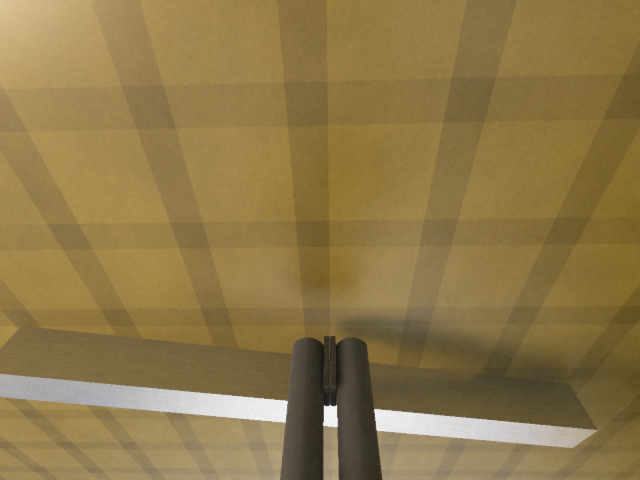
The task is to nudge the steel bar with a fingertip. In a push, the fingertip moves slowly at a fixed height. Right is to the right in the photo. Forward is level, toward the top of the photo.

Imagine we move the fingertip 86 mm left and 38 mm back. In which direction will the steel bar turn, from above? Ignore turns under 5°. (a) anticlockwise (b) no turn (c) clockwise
a

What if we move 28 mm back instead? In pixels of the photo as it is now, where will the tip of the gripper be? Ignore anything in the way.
(328, 383)

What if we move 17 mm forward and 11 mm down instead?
(330, 296)

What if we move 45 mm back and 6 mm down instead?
(328, 389)
